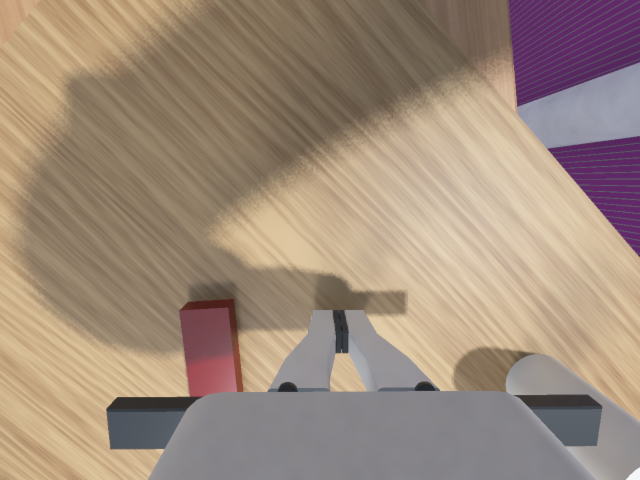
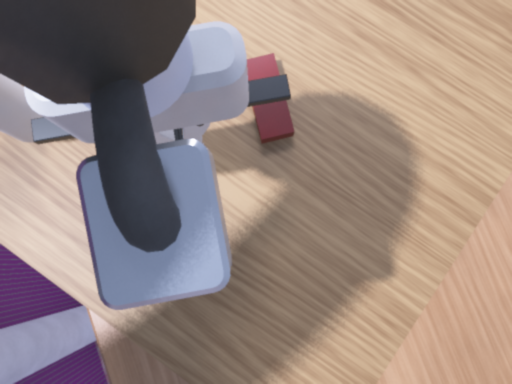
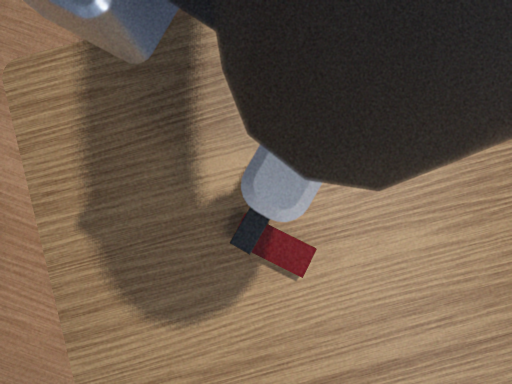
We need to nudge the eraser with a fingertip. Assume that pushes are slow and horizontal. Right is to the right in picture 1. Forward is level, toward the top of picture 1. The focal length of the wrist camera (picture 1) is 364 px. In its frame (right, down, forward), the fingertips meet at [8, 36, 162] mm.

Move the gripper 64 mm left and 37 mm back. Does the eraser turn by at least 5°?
Yes.

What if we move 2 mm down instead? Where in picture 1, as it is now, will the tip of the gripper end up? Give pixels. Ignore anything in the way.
[338, 317]

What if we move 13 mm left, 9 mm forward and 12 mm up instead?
[308, 310]
